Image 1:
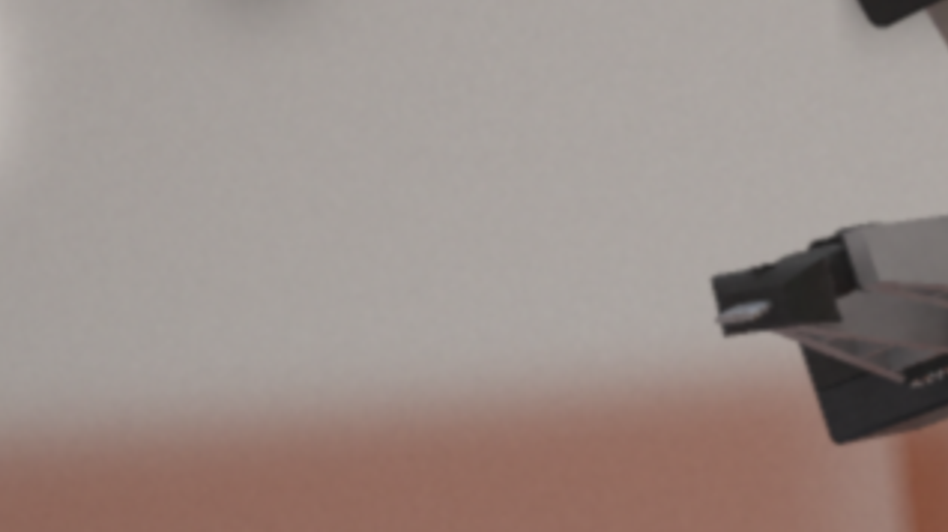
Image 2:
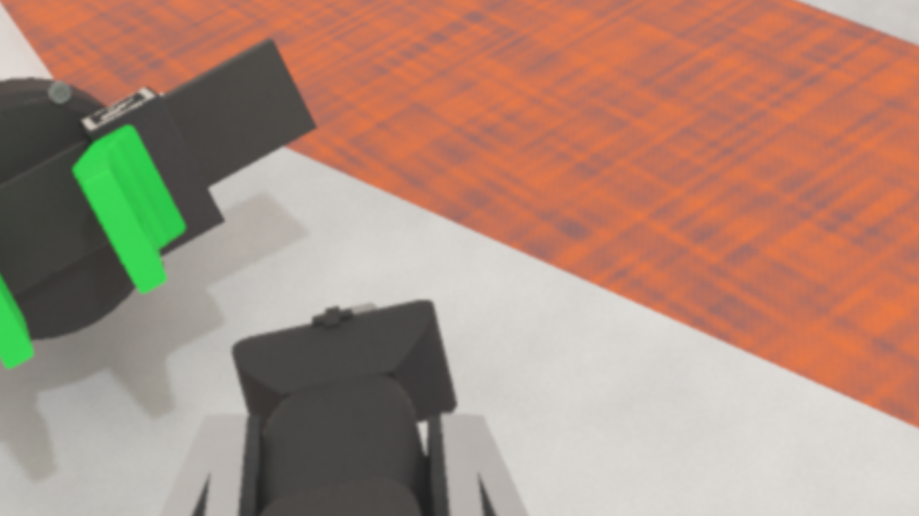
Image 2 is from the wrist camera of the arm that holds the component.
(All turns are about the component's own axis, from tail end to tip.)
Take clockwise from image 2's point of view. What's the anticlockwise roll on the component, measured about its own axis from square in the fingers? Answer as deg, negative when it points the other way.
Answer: 13

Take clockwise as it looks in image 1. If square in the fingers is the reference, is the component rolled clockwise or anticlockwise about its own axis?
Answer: clockwise

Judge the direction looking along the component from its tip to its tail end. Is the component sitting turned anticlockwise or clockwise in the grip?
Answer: clockwise
